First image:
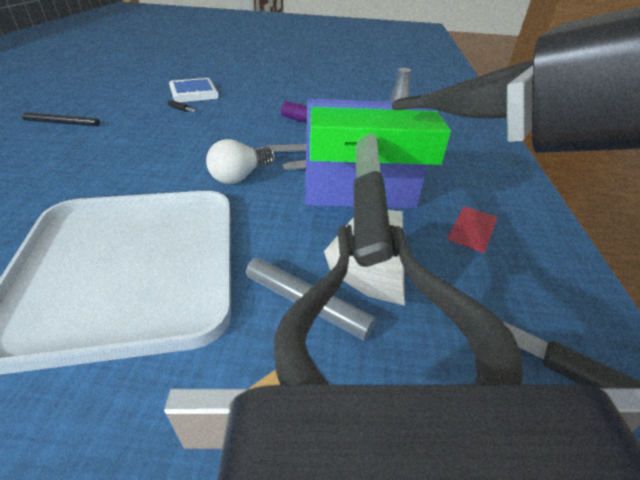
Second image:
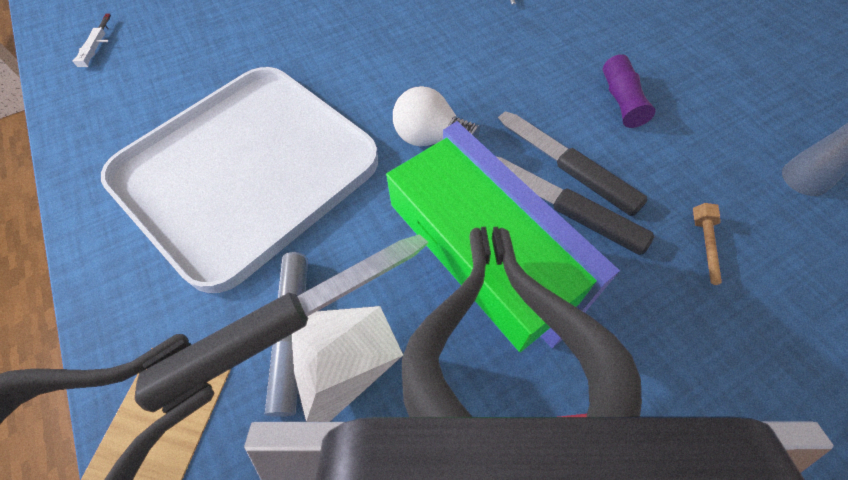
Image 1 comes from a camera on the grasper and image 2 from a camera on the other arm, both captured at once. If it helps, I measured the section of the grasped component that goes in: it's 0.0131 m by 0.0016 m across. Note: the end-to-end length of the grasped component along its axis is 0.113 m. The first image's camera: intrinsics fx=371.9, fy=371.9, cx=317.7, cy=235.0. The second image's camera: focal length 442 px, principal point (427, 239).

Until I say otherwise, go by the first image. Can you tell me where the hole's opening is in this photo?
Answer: (355, 144)
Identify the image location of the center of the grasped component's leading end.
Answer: (365, 136)
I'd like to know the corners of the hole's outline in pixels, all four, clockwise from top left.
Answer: (344, 141), (366, 142), (365, 146), (344, 145)
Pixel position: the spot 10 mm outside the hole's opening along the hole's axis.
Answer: (356, 151)
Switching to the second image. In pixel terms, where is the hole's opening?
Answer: (427, 232)
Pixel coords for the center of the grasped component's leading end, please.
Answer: (423, 238)
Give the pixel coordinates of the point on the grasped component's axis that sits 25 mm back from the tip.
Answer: (369, 269)
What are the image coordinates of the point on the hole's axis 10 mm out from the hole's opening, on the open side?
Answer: (408, 245)
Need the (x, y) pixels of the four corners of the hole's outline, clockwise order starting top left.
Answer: (417, 220), (437, 242), (437, 245), (417, 223)
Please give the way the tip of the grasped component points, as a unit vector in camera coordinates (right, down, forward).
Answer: [0.85, -0.47, 0.25]
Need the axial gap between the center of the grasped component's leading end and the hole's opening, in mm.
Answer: 5.5
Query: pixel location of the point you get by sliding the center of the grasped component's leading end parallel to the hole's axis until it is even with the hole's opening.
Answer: (434, 231)
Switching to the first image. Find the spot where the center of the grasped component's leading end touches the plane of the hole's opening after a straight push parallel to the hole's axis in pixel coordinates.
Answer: (364, 132)
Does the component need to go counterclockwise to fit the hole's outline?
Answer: No
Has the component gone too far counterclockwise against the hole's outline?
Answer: Yes
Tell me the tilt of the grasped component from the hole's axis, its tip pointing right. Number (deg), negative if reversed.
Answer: +4.7
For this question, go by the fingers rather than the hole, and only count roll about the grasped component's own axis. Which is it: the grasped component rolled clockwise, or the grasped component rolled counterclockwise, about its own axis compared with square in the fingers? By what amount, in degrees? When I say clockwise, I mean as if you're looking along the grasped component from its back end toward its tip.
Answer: 29.9° counterclockwise
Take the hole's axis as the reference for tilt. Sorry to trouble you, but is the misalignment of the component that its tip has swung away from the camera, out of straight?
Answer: Yes
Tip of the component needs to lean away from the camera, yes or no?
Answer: No
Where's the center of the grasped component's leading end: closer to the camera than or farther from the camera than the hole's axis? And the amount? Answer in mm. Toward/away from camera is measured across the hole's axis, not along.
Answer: 6.0 mm closer
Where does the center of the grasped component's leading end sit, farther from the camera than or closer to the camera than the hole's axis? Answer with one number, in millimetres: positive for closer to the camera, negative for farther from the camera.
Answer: +6.0
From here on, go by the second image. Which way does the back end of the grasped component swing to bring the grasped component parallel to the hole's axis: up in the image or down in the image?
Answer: Down
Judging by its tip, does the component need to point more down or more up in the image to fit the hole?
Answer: up
